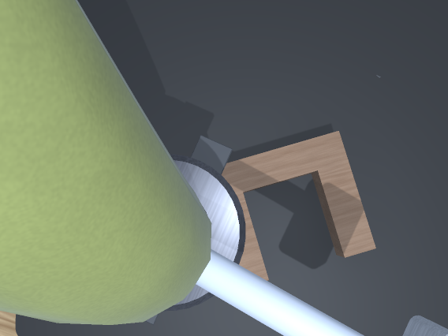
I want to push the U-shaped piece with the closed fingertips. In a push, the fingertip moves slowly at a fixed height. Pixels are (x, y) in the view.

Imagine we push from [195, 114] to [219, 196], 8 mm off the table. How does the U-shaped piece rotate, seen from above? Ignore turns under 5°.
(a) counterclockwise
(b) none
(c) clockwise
a

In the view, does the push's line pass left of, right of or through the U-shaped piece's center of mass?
Left of it

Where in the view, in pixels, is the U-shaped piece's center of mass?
[283, 199]

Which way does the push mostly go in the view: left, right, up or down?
down
